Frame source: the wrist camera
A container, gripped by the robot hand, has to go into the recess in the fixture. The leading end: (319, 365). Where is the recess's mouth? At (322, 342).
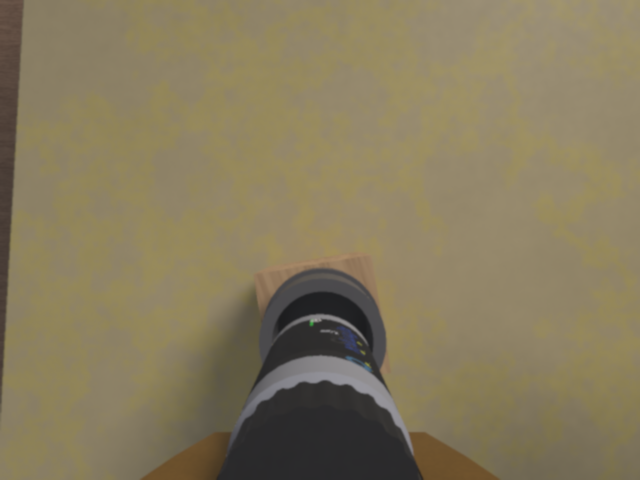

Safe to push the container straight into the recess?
Yes. It's lined up and straight, so slide it straight in.
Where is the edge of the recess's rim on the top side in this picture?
(322, 291)
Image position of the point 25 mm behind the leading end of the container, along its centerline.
(319, 391)
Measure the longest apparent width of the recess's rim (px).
102
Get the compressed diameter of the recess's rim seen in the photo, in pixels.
101
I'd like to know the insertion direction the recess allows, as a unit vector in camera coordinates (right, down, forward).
[0.00, 0.00, 1.00]
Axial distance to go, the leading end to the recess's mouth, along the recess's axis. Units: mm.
Unclear from nearly end-on: roughly 20 to 40 mm. A look from the side would help.
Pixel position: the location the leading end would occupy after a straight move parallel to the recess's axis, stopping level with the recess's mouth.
(319, 344)
